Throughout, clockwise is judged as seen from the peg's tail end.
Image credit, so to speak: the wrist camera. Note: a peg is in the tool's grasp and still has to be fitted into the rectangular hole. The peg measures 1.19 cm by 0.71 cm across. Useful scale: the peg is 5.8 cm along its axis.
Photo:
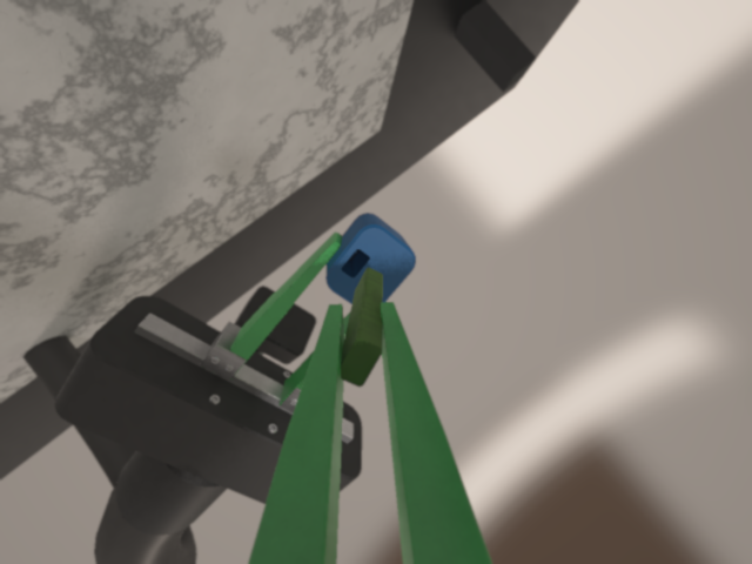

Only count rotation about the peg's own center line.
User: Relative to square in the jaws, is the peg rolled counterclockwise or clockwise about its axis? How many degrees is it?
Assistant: clockwise, 28 degrees
